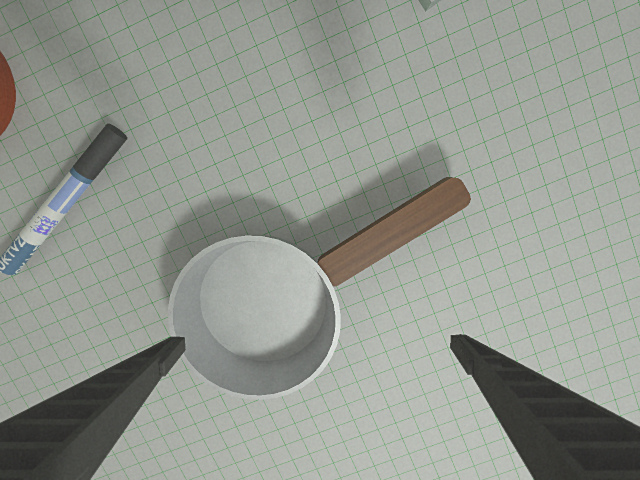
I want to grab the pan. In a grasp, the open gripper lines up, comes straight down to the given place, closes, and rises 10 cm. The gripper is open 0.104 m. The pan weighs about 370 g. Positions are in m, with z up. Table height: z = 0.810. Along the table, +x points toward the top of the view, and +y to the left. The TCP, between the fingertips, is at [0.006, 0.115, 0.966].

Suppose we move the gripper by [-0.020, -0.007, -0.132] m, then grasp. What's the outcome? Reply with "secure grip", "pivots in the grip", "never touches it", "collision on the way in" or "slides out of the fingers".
pivots in the grip

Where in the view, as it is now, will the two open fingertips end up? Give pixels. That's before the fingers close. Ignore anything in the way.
[260, 290] and [404, 288]
